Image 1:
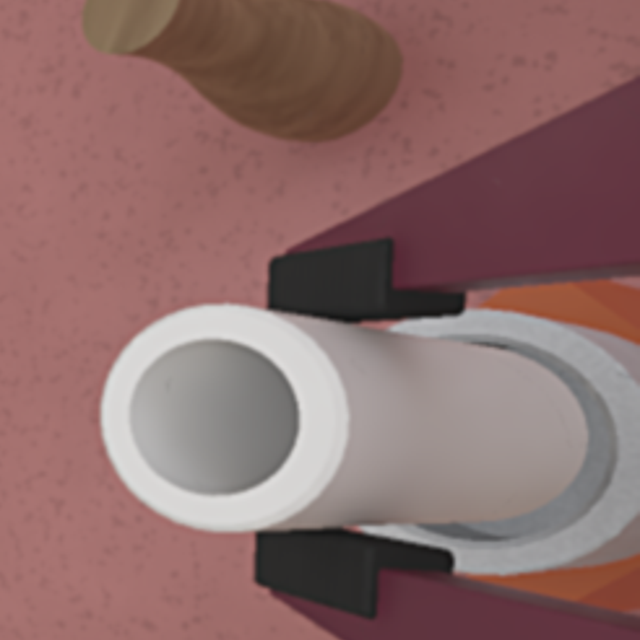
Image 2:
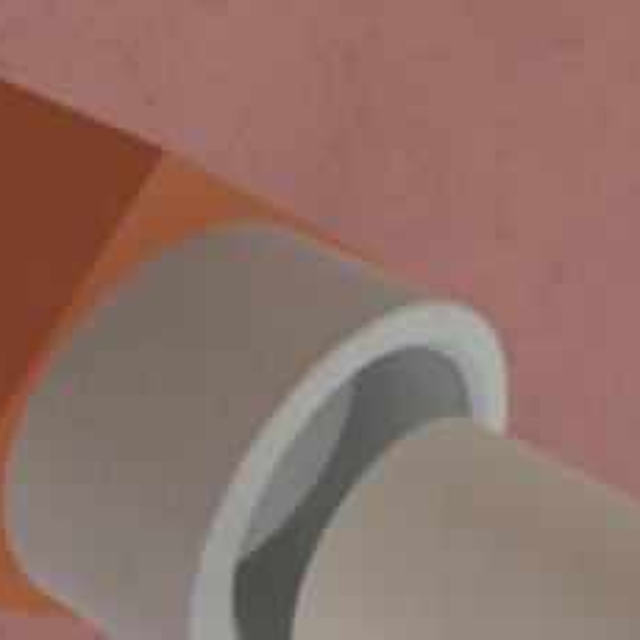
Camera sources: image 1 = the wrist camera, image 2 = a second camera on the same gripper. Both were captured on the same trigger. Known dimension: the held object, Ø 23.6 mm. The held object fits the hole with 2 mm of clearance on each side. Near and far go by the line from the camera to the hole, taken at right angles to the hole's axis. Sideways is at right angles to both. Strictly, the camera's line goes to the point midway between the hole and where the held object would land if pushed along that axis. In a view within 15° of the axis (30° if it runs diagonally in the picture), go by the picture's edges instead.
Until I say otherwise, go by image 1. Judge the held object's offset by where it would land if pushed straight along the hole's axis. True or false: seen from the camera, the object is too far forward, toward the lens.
True
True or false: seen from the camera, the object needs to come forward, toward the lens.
False
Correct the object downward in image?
Yes
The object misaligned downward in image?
No
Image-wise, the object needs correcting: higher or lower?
Lower
